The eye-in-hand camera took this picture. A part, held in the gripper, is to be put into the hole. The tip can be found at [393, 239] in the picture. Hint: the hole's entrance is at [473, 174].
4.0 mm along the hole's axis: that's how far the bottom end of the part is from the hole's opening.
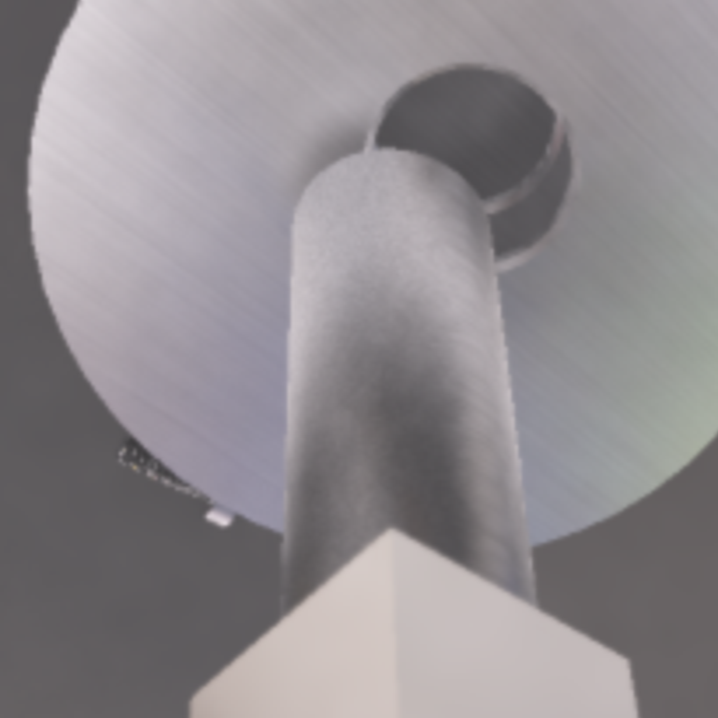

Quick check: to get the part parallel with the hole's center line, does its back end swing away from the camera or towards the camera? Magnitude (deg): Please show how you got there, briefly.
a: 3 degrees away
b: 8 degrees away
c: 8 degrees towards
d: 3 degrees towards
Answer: If it were straight, the part would be seen about 26° from end-on
It's seen about 34° from end-on
Its back end leans 34 - 26 = 8° away from the camera, so its tip points towards the camera
Answer: c
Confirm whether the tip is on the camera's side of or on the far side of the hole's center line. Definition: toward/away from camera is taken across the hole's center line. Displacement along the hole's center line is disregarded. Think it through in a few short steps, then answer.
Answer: Tip at [393, 239], hole at [473, 174]
Gap along the axis ≈ 4.0 mm
Pushed straight in, it lands at [392, 225]
Its miss has a component of 45.0 px away from the camera
Scale that way ≈ 7.39 px/mm
Offset = 45.0 / 7.39 = 6.1 mm
Answer: far side
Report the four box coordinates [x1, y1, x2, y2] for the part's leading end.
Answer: [293, 149, 490, 319]
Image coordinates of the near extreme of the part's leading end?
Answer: [381, 149]
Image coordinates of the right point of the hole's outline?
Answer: [573, 168]
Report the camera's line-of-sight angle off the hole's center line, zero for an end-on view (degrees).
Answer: 23
